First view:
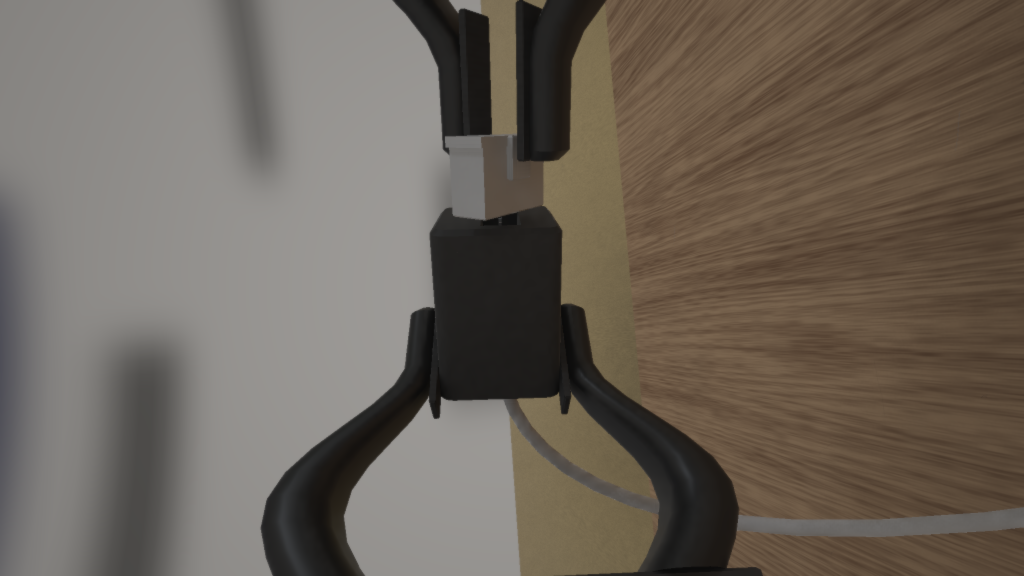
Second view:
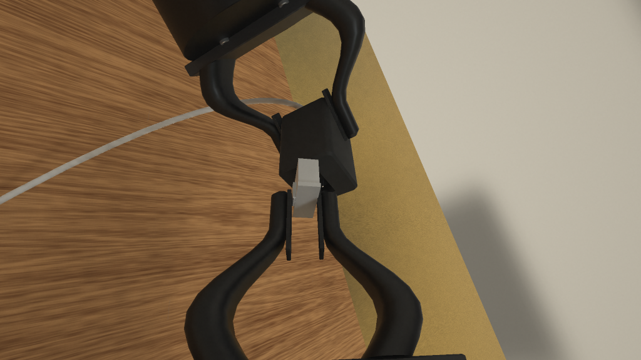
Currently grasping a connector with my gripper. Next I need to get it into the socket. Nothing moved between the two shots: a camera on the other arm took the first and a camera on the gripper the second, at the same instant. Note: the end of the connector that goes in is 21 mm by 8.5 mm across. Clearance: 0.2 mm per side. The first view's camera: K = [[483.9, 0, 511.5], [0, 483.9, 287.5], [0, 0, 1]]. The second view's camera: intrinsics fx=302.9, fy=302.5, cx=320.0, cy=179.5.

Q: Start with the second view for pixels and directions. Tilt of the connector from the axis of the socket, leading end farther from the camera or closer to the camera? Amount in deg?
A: 0.0°
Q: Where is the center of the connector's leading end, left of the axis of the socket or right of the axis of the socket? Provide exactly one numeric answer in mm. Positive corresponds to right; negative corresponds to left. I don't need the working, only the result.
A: -5
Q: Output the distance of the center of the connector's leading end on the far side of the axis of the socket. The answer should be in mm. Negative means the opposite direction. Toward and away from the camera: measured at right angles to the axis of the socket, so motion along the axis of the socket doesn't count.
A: -10
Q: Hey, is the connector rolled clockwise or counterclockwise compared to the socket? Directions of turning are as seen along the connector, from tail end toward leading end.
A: clockwise
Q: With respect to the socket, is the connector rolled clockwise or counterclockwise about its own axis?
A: clockwise
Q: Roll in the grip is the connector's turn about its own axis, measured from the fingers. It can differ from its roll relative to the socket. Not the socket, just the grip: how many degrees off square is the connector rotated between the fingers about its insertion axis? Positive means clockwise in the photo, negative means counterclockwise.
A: 7.4°
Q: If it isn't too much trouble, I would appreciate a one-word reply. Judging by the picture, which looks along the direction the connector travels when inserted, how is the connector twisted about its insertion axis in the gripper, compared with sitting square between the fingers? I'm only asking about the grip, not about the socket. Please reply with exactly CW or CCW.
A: CW
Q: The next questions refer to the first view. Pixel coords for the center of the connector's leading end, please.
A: (500, 211)
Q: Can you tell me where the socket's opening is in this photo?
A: (500, 216)
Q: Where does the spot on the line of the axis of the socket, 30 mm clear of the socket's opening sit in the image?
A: (496, 80)
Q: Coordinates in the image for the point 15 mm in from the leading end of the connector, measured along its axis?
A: (499, 138)
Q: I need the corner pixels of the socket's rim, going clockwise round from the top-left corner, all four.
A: (482, 209), (516, 208), (521, 224), (480, 225)
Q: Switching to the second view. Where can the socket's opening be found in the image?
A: (317, 182)
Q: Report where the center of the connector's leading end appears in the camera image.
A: (305, 174)
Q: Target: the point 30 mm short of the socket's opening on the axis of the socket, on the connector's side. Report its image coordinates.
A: (319, 237)
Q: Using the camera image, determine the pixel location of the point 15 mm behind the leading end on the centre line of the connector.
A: (305, 201)
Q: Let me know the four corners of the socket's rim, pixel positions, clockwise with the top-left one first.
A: (297, 173), (314, 166), (335, 190), (319, 196)
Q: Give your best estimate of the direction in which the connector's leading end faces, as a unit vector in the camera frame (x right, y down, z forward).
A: [-0.05, -0.77, 0.64]
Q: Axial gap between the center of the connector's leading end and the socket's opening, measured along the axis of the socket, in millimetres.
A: 3 mm
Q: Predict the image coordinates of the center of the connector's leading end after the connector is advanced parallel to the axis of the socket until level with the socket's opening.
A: (305, 169)
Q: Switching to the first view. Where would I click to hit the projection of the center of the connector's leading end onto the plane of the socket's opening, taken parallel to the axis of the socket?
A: (500, 225)
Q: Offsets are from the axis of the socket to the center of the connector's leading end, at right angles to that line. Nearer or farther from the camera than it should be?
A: nearer
